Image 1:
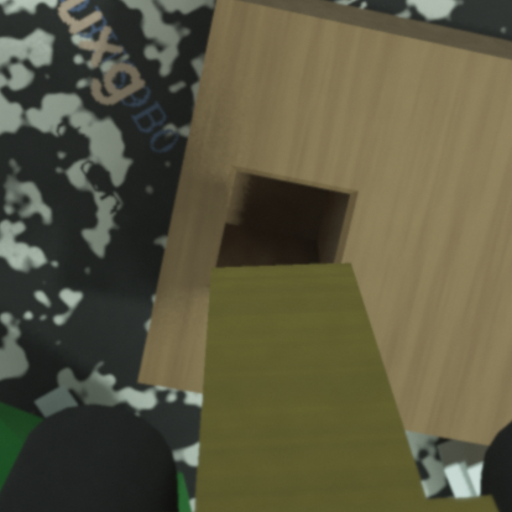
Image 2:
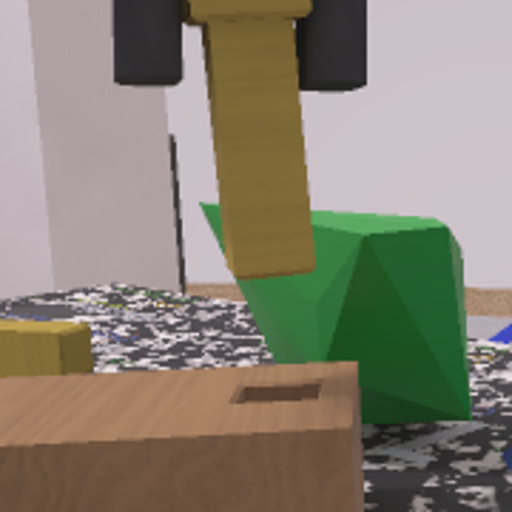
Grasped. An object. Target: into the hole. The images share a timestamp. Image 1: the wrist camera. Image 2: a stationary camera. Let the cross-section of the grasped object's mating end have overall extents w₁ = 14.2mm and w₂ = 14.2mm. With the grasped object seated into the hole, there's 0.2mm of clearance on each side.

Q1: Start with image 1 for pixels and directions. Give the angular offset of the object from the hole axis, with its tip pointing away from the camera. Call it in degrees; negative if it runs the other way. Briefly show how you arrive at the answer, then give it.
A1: If it were straight, the object would be seen about 24° from end-on
It's seen about 25° from end-on
Its rear end leans 25 - 24 = 1° away from the camera, so its tip points towards the camera
=> -1
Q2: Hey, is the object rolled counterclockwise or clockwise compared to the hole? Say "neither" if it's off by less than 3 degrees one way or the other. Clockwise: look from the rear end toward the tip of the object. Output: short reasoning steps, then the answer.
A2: Across its tip, its midline runs from [222, 329] to [340, 324]
Matched to the hole, that would run from [223, 317] to [339, 336]
So it's rolled about 13° counterclockwise
=> Counterclockwise
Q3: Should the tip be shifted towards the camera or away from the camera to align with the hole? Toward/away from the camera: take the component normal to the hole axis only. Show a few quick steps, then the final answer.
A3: Image 1: tip at [281, 327], hole at [281, 239]
Image 2: tip at [270, 272], hole at [278, 390]
Let g be the gap along the axis, d the offset away from image 1's camera, and s the offset to the right in image 1
s ≈ -0.2 mm
In image 1 it looks 9.0 mm out along the axis: 0.33 g + 0.94 d = 9.0
In image 2 it looks 21.4 mm out along the axis: 0.97 g + 0.23 d - 0.03 s = 21.4
Solving: g = 21.6 mm, d = 2.0 mm
=> Towards
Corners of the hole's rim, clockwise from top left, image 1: [236, 172], [350, 195], [325, 303], [212, 282]
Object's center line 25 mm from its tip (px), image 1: [296, 463]
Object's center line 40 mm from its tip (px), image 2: [248, 46]
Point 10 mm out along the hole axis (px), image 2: [275, 337]
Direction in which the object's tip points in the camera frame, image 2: [0.06, 0.98, 0.19]
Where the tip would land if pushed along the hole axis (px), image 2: [278, 388]
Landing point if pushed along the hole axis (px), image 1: [280, 253]
